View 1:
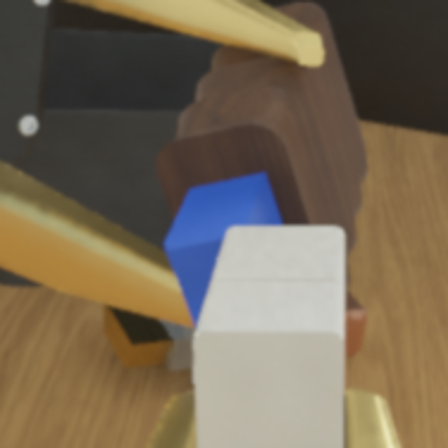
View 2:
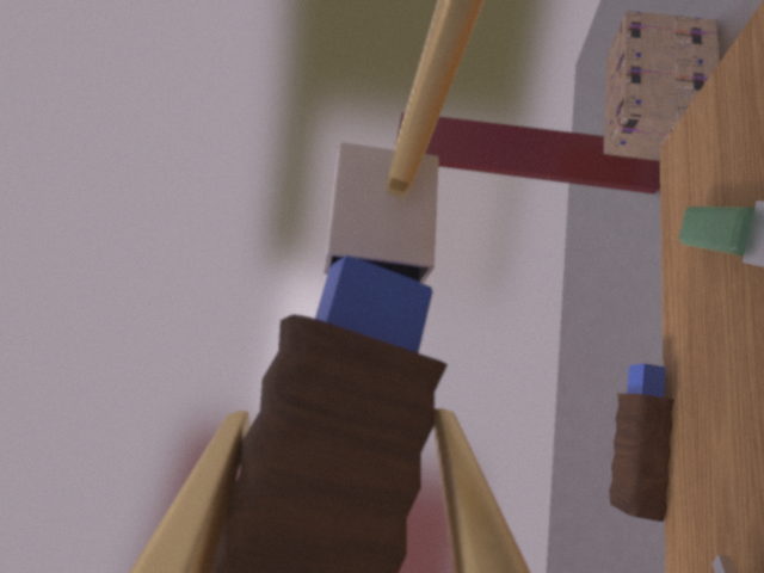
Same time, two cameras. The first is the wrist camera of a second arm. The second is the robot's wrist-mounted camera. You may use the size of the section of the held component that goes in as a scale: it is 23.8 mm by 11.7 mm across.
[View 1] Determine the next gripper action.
Swing the held component's back end 3 degrees to the left and 10 degrees further from the camera, pivoting on its tip. Twist it 15 degrees anticlockwise, as seen from its back end. Shift the held component 7.7 mm to the right and 1.7 mm nearer to the camera. Then guide it straight in.
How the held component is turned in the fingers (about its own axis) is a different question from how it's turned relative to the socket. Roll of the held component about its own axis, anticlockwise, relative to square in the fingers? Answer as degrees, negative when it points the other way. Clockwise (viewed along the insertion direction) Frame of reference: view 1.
-23
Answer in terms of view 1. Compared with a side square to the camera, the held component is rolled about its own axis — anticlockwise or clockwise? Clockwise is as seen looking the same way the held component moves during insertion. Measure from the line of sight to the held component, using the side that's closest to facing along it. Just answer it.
Clockwise
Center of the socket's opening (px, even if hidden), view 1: [286, 324]
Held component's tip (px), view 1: [230, 313]
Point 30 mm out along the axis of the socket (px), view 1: [296, 246]
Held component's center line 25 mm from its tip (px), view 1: [259, 225]
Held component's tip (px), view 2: [381, 275]
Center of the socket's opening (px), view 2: [377, 270]
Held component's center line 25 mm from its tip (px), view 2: [355, 374]
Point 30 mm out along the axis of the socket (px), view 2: [368, 384]
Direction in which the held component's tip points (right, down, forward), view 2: [0.25, -0.92, 0.29]
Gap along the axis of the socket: 4.3 mm
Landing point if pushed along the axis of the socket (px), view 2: [383, 259]
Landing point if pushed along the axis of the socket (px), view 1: [227, 326]
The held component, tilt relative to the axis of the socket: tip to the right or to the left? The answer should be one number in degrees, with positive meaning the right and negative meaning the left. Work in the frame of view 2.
10
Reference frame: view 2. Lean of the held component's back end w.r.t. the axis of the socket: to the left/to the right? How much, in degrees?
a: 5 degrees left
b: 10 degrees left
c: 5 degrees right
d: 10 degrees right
b
